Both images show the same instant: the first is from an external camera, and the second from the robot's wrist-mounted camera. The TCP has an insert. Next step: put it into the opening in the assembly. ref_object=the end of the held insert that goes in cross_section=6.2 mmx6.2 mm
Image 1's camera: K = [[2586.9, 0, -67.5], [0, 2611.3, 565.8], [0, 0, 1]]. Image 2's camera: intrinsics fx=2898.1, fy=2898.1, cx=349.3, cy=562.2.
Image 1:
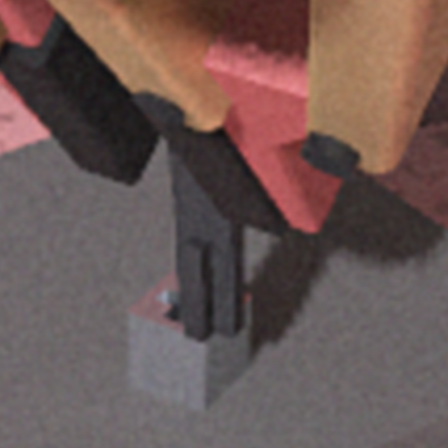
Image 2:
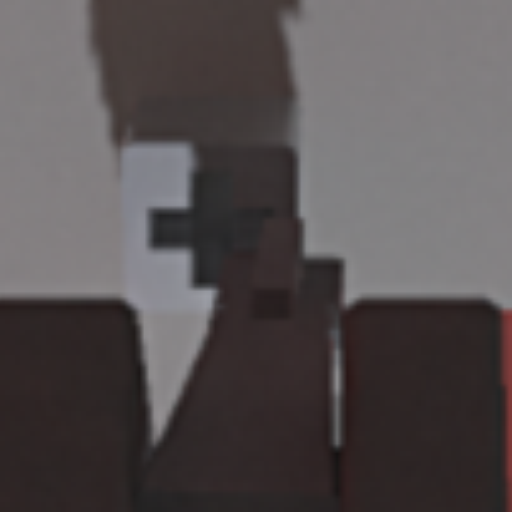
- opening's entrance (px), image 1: (189, 303)
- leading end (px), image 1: (211, 325)
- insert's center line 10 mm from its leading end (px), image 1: (210, 233)
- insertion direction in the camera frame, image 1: [0.04, 0.77, 0.64]
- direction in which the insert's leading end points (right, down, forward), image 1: [0.07, 0.78, 0.62]
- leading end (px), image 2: (285, 273)
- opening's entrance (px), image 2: (211, 229)
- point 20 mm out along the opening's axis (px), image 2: (192, 378)
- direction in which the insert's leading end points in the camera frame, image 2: [0.04, -0.44, 0.90]
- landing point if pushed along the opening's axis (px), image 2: (285, 271)
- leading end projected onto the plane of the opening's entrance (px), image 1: (210, 327)
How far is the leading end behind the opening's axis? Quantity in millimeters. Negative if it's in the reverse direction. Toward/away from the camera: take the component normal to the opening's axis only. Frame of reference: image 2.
2
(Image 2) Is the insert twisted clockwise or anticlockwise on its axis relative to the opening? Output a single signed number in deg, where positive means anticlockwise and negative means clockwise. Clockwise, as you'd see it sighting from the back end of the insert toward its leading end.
0
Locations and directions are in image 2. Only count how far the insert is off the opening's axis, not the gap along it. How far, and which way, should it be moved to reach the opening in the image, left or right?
4 mm left
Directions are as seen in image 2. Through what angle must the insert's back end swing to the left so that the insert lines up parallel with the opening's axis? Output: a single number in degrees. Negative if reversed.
-2
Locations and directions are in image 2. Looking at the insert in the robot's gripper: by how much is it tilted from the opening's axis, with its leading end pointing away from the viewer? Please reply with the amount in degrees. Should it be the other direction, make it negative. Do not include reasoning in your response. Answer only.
0
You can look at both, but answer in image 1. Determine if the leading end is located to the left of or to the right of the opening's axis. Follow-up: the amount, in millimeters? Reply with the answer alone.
right, 2 mm
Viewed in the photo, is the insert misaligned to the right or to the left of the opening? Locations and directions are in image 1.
Right
